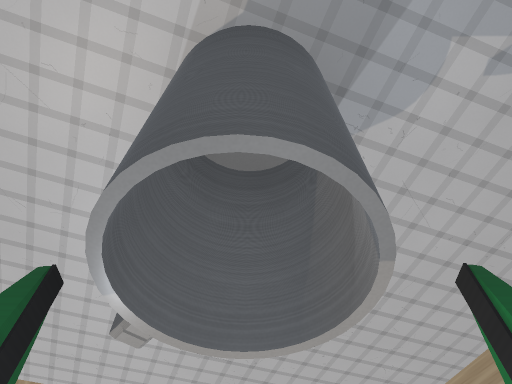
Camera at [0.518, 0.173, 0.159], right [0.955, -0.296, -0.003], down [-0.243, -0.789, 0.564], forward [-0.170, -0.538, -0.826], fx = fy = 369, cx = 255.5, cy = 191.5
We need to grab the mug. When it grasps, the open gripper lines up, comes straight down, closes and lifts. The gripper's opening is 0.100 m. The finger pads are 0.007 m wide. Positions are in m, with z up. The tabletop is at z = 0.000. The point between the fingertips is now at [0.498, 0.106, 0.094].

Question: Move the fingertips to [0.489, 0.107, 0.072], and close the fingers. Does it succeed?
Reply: Yes.

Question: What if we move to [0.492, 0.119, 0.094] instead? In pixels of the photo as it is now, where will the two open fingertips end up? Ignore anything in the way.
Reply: [9, 244] and [432, 242]

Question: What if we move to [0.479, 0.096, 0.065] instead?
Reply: [67, 240] and [362, 239]

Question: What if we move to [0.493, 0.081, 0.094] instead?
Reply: [96, 335] and [440, 334]
